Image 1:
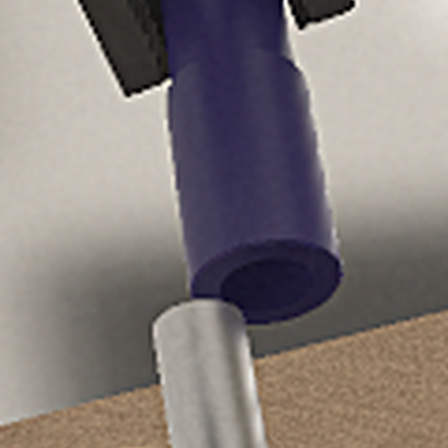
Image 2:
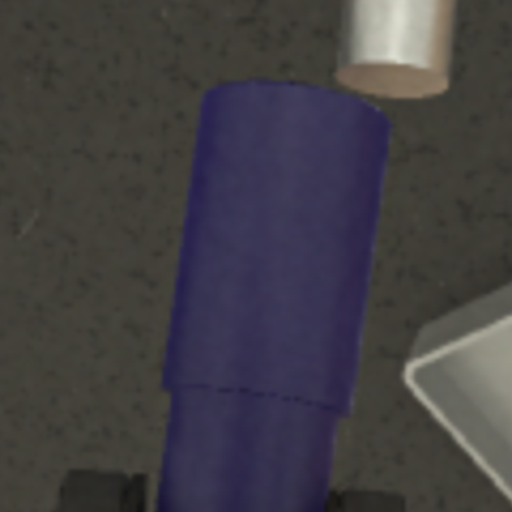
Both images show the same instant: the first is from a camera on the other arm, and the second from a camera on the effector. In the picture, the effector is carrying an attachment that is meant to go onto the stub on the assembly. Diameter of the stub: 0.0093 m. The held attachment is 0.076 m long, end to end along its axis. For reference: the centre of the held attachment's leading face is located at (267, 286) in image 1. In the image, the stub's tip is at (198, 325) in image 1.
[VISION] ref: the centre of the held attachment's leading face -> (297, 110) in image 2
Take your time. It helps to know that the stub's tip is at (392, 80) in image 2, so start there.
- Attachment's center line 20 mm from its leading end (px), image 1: (242, 130)
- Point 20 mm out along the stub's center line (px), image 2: (368, 322)
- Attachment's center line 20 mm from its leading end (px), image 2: (263, 349)
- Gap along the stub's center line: 2.9 mm
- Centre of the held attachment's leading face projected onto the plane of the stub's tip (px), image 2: (300, 75)
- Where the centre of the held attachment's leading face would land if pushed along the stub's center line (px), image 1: (271, 310)

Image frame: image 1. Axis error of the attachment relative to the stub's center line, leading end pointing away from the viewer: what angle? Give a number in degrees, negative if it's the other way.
1

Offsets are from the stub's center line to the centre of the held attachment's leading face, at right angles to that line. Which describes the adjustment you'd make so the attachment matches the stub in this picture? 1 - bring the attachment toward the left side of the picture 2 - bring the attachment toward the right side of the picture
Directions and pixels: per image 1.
1

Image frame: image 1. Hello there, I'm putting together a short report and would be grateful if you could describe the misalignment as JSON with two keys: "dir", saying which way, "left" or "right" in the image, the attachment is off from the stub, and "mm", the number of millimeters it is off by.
{"dir": "right", "mm": 7.6}

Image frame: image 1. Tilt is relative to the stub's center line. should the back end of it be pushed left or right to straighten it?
left

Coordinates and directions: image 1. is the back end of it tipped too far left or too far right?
right

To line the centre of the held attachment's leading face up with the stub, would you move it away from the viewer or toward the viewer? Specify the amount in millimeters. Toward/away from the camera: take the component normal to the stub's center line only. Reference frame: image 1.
0.5 mm away

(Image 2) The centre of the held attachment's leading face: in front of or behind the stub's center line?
Behind

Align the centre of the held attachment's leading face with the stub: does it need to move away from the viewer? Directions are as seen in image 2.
No
